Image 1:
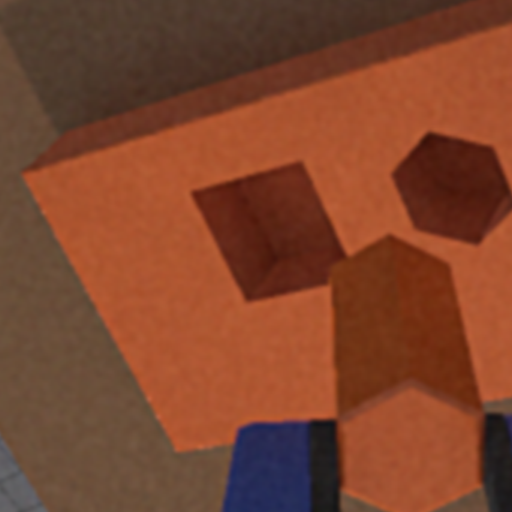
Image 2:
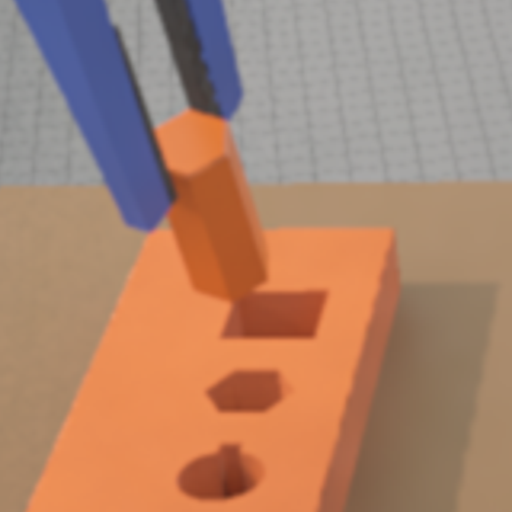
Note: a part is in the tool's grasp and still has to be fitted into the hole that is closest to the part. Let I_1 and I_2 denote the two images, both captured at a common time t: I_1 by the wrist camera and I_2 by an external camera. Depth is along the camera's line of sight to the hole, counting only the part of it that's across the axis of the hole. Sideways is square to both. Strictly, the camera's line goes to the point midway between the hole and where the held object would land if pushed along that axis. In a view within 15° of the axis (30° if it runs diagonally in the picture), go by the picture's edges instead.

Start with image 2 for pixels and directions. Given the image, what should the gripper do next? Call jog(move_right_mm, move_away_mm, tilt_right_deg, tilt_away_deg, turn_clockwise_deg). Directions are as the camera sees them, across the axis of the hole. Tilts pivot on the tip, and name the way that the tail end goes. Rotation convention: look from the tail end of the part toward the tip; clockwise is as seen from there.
jog(0.1, -0.4, 7, 22, -23)
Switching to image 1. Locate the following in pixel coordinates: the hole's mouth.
x=453, y=189
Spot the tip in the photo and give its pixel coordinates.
x=389, y=294
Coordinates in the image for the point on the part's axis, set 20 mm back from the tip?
x=402, y=386
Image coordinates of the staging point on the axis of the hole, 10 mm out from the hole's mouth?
x=428, y=231
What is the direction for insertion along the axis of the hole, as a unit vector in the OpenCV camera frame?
[0.35, -0.54, 0.76]
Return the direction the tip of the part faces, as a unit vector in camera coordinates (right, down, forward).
[-0.01, -0.45, 0.89]
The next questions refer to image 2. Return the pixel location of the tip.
x=231, y=271
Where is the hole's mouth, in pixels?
x=249, y=391
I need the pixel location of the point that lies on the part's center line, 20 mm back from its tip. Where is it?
x=205, y=192
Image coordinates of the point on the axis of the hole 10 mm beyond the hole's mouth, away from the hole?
x=242, y=340
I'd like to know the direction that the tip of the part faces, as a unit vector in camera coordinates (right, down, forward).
[0.09, 0.57, 0.82]
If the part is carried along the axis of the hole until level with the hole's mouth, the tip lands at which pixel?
x=248, y=390
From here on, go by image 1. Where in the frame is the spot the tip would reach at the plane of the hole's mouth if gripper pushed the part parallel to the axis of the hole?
x=451, y=191
